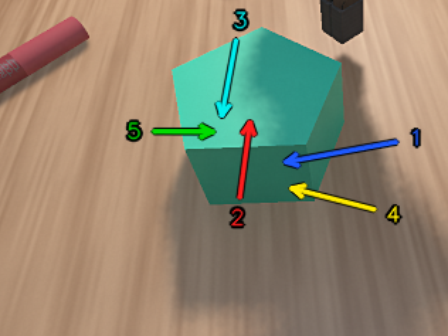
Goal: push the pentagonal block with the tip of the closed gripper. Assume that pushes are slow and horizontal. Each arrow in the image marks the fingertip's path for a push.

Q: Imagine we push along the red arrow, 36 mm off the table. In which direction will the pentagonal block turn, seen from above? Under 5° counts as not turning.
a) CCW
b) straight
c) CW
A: b
